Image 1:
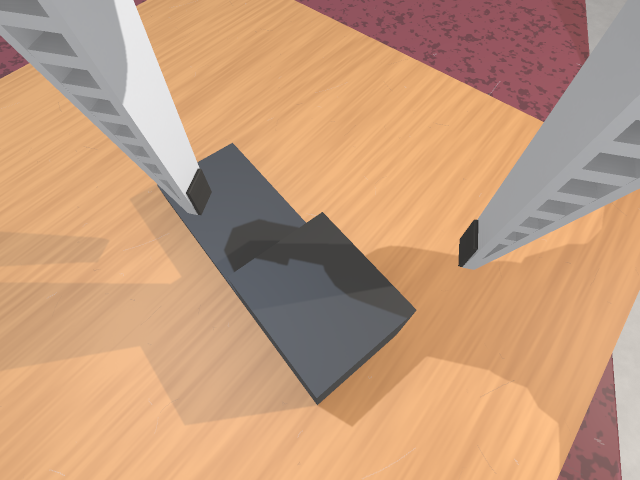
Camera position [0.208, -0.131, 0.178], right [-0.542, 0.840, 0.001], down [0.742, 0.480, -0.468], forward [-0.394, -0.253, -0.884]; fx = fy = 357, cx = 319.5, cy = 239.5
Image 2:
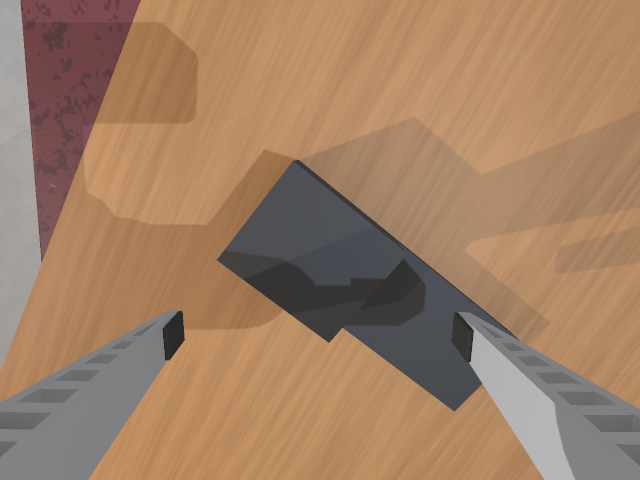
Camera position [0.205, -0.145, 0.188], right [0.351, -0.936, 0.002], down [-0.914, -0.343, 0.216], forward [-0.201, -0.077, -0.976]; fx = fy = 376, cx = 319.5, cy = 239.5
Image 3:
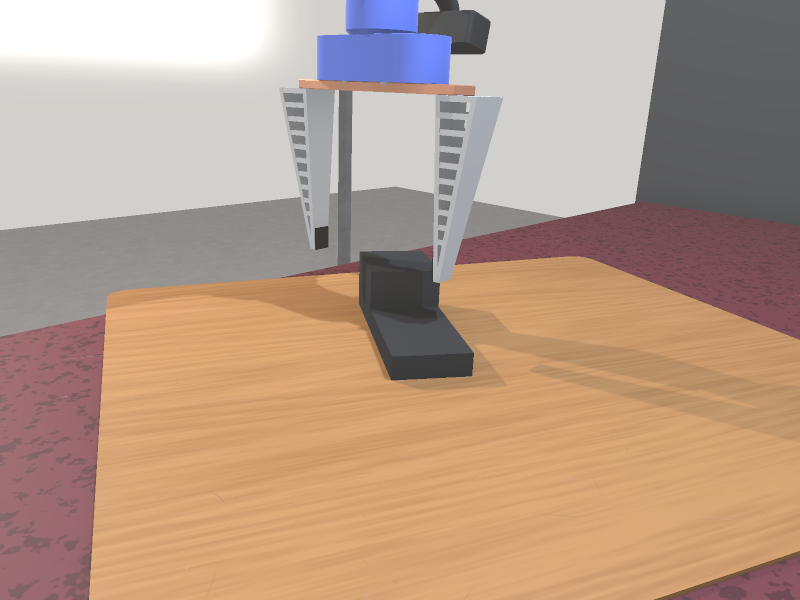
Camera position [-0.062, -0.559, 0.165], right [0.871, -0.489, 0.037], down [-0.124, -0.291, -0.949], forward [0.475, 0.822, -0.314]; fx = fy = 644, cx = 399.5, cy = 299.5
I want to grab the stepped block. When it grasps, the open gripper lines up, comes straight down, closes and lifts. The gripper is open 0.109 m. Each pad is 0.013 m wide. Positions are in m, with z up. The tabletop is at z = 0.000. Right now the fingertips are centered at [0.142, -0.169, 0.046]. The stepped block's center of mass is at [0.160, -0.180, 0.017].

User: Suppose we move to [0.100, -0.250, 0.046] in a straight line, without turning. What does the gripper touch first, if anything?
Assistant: Nothing
